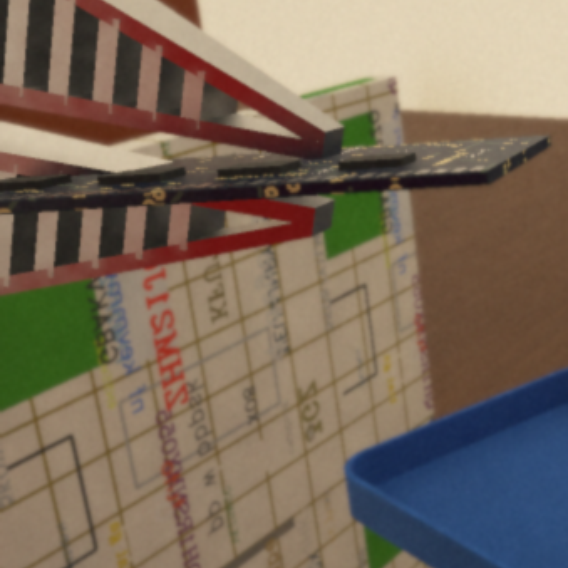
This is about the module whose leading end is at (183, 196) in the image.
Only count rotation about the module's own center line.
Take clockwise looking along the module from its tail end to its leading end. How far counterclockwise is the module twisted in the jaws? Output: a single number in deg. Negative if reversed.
-15
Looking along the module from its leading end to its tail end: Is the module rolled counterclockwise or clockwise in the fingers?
counterclockwise
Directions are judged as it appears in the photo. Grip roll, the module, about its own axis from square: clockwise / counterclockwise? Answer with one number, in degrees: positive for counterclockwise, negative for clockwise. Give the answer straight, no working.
15
